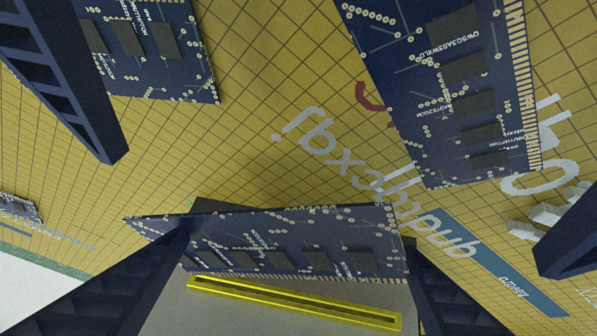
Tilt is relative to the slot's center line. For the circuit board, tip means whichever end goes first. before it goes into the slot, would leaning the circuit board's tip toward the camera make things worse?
yes
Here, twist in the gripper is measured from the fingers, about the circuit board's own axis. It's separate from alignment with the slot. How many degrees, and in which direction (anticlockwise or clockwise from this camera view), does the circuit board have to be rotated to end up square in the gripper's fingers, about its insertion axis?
9°, anticlockwise
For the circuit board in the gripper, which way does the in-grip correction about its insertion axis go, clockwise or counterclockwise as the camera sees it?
counterclockwise
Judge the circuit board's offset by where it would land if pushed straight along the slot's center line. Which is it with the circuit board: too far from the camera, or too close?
Too close to the camera, 1.0 mm.
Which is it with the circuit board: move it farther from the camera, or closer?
Move it farther from the camera, 1.0 mm.
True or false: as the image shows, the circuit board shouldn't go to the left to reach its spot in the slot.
True
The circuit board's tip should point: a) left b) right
a
